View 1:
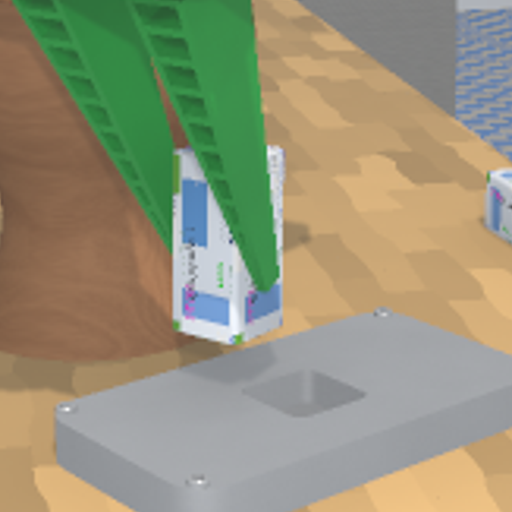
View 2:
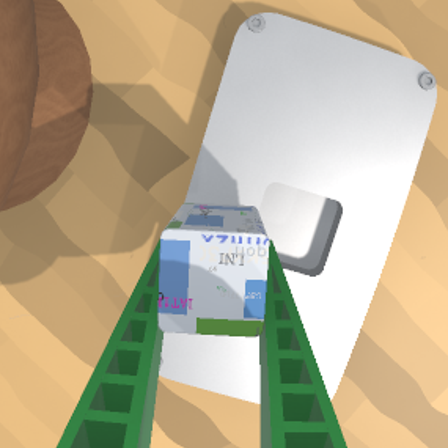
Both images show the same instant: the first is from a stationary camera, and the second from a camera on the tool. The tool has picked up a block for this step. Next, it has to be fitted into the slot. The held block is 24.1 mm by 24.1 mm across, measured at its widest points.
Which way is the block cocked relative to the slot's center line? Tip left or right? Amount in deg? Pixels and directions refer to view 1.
left, 1°

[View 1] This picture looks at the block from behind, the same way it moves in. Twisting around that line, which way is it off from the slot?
Counterclockwise.

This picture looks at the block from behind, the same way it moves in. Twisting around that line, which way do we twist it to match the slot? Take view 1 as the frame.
Clockwise.

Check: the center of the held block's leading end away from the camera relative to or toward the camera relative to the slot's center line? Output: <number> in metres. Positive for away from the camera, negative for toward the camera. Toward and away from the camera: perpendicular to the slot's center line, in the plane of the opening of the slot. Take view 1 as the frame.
0.013

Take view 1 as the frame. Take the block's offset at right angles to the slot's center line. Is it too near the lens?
No

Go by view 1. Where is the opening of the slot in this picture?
[304, 392]

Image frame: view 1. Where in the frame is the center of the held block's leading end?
[227, 327]

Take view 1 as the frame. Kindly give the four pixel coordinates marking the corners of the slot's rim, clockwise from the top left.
[236, 390], [308, 367], [372, 395], [299, 420]

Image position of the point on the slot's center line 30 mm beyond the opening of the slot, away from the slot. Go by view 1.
[304, 292]

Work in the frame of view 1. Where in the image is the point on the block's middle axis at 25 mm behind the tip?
[228, 244]

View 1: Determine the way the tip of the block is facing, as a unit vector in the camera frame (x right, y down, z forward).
[0.00, 0.99, 0.16]

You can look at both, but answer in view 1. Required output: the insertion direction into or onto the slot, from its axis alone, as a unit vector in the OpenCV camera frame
[0.01, 0.98, 0.18]

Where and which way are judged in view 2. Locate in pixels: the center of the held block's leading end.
[217, 242]

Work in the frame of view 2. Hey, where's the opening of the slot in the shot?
[295, 230]

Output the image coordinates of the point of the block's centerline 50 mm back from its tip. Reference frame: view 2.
[212, 281]

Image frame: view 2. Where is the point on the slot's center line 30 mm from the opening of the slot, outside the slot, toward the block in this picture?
[306, 249]

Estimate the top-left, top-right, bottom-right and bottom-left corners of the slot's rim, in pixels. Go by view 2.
[268, 179], [346, 203], [320, 279], [244, 257]

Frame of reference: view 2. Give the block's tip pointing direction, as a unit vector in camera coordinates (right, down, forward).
[0.02, -0.10, 0.99]

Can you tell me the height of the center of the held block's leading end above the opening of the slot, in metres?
0.015 m

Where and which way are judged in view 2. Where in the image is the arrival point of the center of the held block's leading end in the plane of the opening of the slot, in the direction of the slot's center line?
[218, 233]

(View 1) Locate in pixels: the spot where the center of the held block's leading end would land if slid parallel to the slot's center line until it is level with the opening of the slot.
[228, 375]

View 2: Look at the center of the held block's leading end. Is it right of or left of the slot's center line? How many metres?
left, 0.026 m

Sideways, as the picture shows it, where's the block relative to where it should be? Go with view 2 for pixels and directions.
Too far left
